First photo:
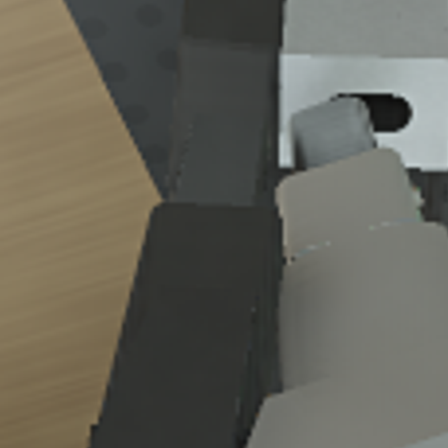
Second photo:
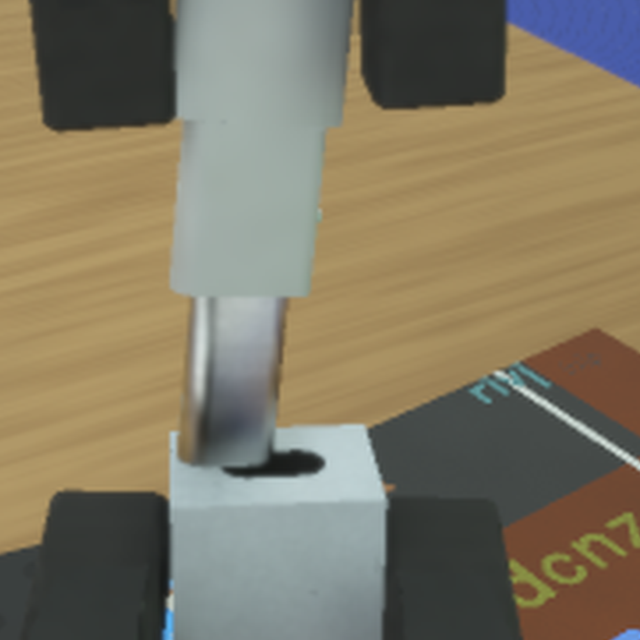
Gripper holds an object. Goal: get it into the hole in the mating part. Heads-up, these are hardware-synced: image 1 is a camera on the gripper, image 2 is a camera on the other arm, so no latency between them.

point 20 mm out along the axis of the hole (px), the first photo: (369, 254)
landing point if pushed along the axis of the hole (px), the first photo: (326, 115)
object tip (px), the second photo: (224, 458)
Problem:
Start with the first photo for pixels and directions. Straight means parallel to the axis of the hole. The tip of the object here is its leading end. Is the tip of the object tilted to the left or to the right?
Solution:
The tip is tilted to the left.
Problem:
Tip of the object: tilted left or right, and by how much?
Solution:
Left by 6°
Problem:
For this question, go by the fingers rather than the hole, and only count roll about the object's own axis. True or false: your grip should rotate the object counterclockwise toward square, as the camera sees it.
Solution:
False
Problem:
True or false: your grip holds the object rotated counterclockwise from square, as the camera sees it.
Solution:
True
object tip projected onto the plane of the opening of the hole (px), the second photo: (224, 468)
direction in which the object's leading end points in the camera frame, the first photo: [-0.13, -0.26, 0.96]
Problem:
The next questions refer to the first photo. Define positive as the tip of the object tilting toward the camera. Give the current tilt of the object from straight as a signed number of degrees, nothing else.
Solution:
-10
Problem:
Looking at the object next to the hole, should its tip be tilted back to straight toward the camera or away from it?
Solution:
Its tip should be tilted back toward the camera.
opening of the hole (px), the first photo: (367, 113)
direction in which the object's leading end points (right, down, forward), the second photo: [-0.09, 0.98, 0.16]
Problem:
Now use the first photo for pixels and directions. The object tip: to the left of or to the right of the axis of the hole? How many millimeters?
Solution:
left, 3.6 mm
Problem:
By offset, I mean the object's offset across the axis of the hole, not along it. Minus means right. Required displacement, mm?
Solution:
-3.6 mm
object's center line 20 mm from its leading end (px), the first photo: (351, 225)
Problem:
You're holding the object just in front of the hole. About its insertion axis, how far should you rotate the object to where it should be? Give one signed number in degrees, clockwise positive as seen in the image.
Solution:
+18°
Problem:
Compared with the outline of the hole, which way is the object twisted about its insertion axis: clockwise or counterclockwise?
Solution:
It's twisted counterclockwise.
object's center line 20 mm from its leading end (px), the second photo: (249, 193)
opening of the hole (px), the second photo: (272, 463)
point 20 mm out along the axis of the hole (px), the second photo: (272, 211)
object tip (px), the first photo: (326, 120)
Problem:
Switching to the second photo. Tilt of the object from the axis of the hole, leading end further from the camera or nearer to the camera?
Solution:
nearer
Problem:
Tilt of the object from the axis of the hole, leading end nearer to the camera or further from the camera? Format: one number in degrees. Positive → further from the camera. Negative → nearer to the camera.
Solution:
-10
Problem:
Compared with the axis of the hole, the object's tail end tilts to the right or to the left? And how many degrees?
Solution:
right, 6°
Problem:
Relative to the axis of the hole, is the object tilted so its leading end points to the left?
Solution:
yes
